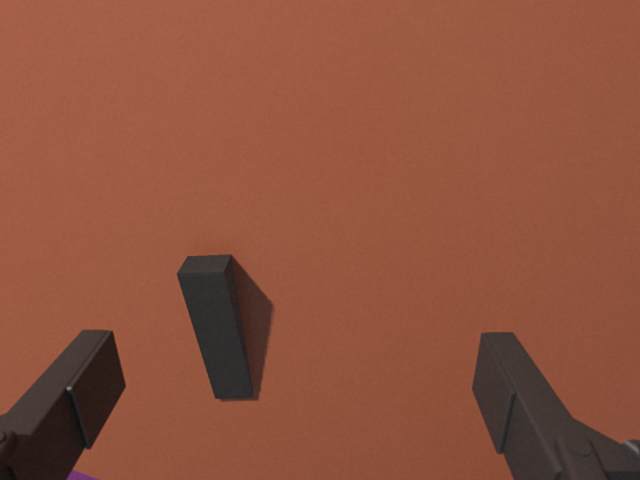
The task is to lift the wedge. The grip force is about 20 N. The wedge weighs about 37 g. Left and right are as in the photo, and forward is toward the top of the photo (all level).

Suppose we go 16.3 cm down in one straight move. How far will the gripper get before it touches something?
About 14.5 cm
